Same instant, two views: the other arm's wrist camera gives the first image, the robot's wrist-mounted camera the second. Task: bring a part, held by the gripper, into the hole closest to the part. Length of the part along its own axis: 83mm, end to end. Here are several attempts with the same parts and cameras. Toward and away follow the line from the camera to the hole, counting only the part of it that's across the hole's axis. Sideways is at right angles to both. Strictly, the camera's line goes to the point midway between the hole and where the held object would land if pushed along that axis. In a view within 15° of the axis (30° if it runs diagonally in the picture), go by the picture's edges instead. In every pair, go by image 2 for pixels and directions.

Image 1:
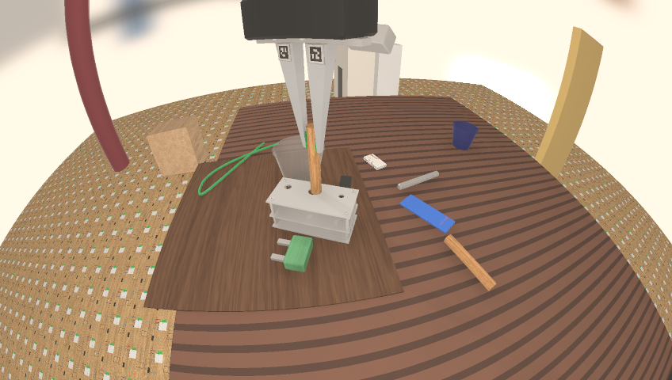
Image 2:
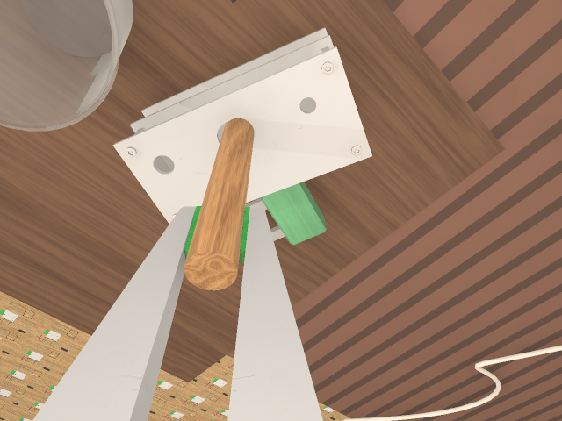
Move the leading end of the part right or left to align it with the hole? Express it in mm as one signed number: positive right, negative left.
-2.2
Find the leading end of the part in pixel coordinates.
(239, 132)
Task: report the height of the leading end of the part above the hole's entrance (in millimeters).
0.1 mm

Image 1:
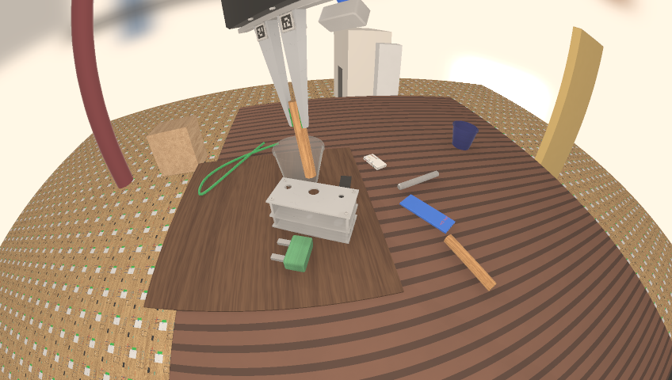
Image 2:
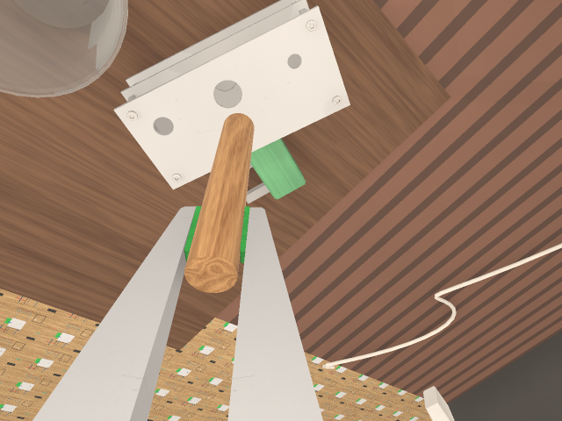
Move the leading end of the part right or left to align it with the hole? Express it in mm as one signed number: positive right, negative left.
-1.2
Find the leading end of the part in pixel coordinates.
(238, 127)
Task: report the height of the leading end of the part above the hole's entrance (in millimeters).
26.5 mm

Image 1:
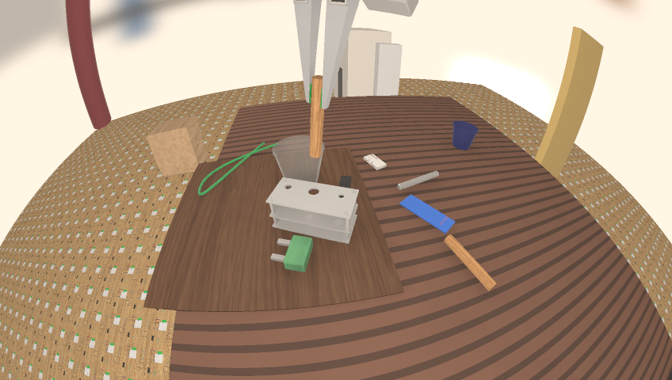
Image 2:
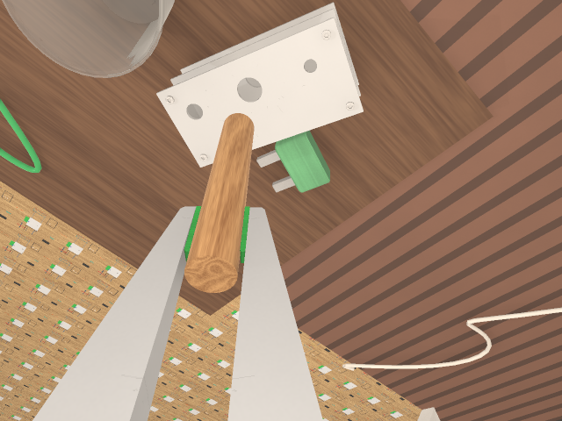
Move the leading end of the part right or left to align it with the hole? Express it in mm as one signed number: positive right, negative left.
-2.7
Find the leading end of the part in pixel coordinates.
(238, 127)
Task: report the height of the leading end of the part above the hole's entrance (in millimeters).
50.4 mm

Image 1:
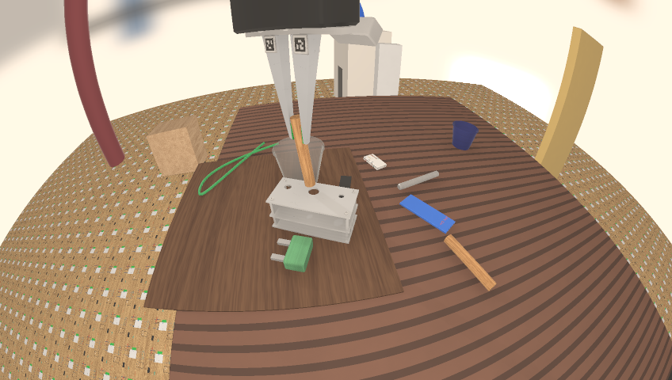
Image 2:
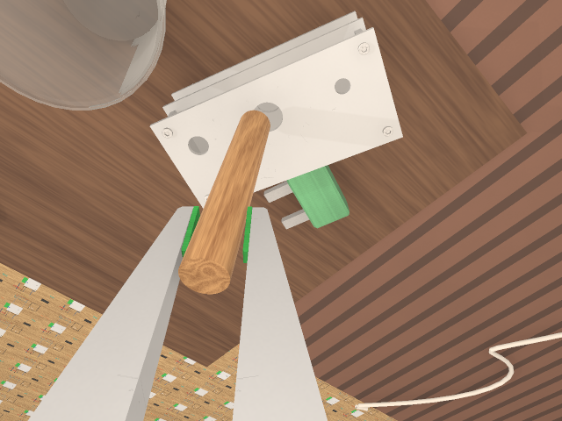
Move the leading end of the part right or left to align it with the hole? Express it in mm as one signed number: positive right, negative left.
4.9
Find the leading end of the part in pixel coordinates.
(255, 124)
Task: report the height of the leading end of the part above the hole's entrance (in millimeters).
8.3 mm
